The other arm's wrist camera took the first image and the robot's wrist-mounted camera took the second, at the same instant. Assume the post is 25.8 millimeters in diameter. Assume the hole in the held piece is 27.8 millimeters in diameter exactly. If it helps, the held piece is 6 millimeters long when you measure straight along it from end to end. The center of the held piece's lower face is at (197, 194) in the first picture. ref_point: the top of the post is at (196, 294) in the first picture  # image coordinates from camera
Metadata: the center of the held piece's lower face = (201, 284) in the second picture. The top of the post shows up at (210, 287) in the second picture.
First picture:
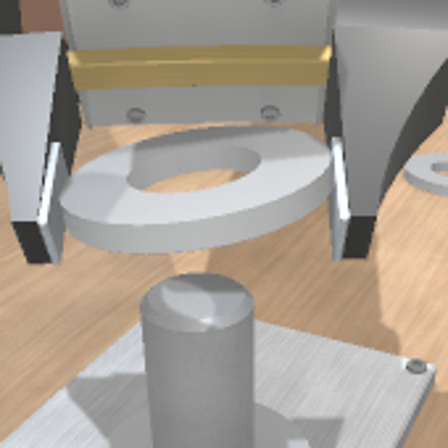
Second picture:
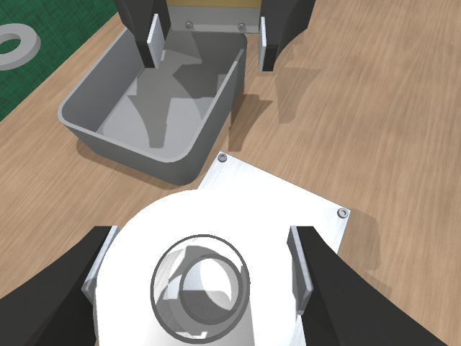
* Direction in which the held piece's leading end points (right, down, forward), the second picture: [-0.12, 0.39, 0.91]
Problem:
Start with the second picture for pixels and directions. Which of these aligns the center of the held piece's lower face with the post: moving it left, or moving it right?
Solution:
Right
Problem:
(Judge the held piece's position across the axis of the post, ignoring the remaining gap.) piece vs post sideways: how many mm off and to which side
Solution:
1.2 mm, left
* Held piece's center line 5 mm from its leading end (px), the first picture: (194, 171)
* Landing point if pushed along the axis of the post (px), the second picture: (208, 282)
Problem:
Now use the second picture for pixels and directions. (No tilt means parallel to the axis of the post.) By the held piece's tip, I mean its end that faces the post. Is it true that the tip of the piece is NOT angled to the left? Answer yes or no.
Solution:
no
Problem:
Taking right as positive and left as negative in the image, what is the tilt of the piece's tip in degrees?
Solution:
-7°
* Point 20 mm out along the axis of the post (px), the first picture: (193, 212)
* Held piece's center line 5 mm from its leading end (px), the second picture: (201, 284)
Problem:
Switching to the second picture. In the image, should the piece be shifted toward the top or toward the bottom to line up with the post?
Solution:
Toward the bottom
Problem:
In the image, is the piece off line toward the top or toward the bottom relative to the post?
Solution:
Toward the top
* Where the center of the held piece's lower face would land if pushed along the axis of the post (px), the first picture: (201, 298)
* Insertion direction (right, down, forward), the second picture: [0.00, 0.39, 0.92]
